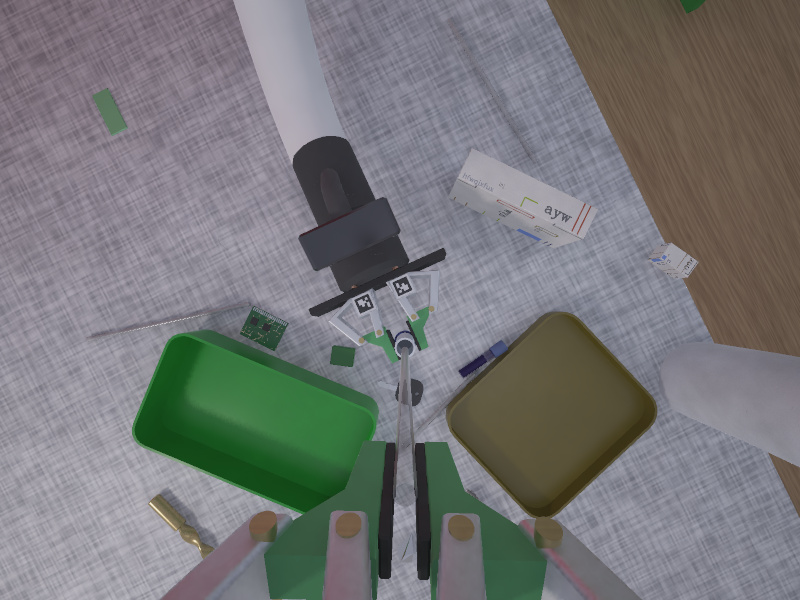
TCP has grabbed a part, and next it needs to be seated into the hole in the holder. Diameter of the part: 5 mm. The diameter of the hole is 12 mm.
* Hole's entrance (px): (405, 348)
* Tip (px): (404, 350)
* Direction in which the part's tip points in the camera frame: [0.01, -0.02, 1.00]
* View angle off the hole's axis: 9°
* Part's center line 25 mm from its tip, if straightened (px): (404, 356)
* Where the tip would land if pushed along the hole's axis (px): (404, 350)
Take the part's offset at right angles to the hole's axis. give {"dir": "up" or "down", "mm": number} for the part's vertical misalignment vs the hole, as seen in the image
{"dir": "down", "mm": 1.5}
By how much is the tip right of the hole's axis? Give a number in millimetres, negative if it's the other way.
-0.1
